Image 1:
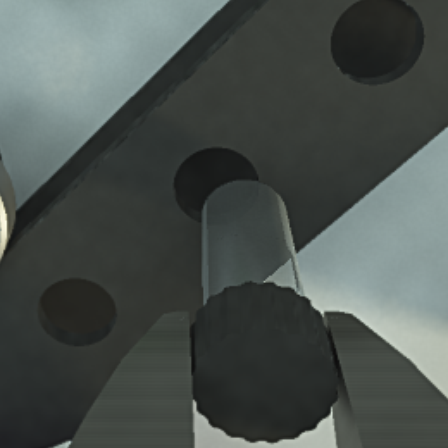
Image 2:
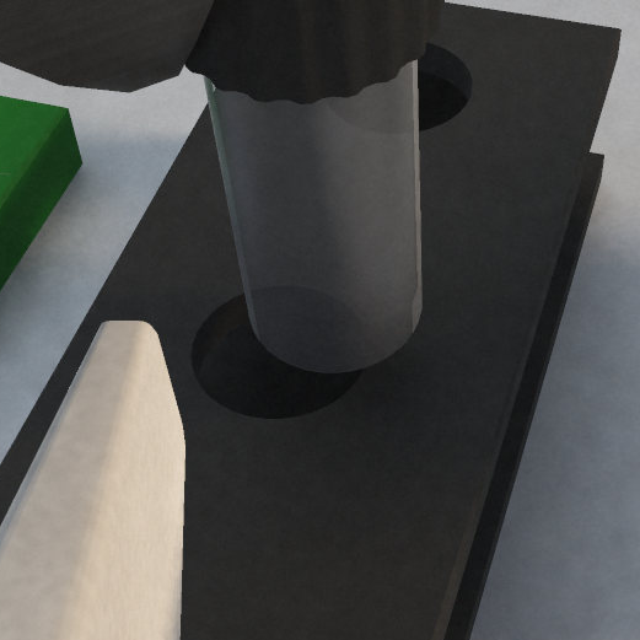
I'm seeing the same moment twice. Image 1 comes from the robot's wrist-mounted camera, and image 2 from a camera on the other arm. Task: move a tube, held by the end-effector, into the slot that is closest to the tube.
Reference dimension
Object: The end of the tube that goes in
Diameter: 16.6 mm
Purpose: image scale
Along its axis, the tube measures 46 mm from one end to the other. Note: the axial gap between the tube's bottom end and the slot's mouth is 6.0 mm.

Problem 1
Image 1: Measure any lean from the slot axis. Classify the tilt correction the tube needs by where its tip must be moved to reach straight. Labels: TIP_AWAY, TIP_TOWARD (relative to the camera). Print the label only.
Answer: TIP_AWAY
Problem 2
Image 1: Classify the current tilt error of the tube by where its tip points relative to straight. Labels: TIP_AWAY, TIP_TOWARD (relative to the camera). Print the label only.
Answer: TIP_TOWARD
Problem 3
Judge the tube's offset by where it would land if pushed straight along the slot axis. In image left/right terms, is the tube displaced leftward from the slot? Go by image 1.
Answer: No
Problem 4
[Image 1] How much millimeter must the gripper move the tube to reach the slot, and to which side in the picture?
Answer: 4.5 mm to the left
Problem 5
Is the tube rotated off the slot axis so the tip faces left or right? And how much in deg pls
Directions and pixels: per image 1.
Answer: right, 3 degrees
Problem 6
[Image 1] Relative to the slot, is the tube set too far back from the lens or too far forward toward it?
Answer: Too far back from the lens, 4.0 mm.
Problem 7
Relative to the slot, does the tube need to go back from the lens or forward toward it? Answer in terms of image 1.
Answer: Forward toward the lens, 4.0 mm.
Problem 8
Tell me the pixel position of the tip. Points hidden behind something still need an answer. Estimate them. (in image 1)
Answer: (243,214)
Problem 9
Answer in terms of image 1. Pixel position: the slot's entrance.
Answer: (216,186)
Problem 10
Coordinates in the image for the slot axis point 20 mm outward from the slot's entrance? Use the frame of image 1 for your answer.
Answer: (223,236)
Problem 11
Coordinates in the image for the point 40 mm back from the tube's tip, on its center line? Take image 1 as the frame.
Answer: (260,357)
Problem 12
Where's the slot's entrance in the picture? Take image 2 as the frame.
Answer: (279,349)
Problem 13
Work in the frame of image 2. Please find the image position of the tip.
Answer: (336,309)
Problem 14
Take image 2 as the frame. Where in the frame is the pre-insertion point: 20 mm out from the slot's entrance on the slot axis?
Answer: (260,199)
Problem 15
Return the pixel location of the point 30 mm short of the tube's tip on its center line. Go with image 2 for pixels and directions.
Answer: (310,65)
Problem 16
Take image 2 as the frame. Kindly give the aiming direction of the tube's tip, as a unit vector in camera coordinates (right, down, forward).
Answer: [0.04, 0.55, 0.83]
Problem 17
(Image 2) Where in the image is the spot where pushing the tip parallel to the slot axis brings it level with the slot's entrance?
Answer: (339,350)
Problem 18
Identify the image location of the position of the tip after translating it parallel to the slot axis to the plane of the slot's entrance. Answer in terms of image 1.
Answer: (240,200)
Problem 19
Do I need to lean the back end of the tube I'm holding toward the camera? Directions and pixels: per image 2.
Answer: No.
